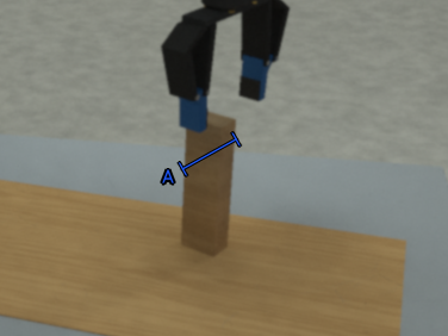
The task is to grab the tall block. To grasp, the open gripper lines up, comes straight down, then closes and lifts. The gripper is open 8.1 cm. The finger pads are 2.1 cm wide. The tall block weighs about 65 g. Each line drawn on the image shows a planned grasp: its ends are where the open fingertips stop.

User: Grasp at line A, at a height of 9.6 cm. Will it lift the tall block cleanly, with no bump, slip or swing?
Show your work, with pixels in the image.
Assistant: Open fingertips: [182, 168] and [236, 139]
Way in: clear.
The fingers overlap it by 3.3 cm from their tips.
Width at the pads: 2.4 cm
Once gripped, the pads press on it head-on.
Weight: about 65 g
Center of mass: [207, 184], 0.2 cm horizontally from the middle of where it's gripped
The pads can hold that.
Answer: Yes.
